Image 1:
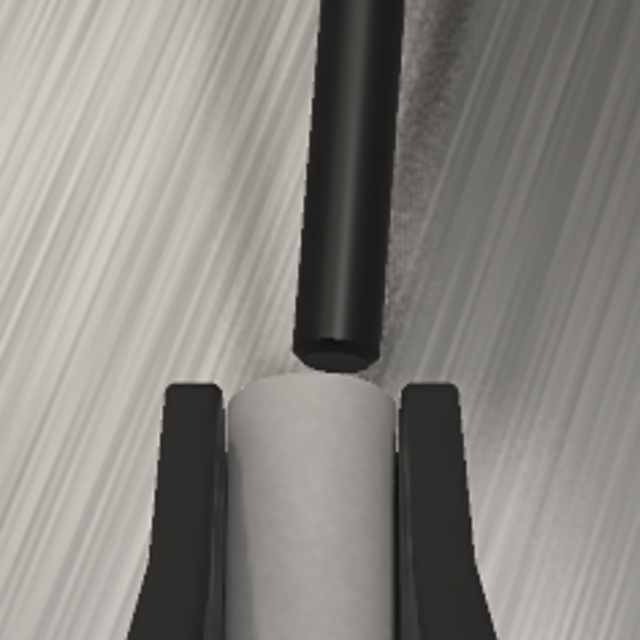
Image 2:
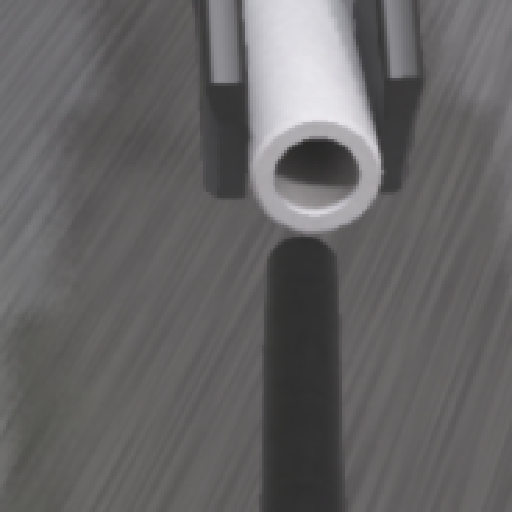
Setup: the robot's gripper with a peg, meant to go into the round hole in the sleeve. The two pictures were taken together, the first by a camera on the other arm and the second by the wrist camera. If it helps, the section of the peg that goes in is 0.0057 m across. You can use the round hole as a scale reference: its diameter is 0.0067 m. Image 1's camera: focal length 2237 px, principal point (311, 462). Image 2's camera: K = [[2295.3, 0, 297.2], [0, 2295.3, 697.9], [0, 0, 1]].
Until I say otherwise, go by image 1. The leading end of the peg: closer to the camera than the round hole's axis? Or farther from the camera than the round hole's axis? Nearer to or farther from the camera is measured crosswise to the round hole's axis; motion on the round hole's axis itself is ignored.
Farther

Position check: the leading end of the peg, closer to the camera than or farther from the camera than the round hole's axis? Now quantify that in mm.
5.0 mm farther
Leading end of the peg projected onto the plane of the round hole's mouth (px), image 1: (335, 433)
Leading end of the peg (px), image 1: (335, 363)
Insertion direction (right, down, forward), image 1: [0.00, 0.93, -0.36]

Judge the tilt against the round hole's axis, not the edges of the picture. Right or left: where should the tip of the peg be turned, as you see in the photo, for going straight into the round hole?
right
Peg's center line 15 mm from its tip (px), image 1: (352, 143)
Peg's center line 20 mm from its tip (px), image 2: (302, 390)

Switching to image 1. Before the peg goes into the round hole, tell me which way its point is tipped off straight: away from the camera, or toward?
Away

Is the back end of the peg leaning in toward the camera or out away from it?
toward

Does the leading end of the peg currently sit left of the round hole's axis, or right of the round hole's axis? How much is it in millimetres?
1.5 mm right

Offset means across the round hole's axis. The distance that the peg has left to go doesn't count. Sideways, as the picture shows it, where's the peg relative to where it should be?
Too far right
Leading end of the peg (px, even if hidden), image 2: (302, 265)
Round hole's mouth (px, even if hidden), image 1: (311, 402)
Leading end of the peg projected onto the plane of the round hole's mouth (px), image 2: (297, 234)
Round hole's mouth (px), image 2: (316, 176)

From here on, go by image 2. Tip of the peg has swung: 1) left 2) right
2

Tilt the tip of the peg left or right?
Left
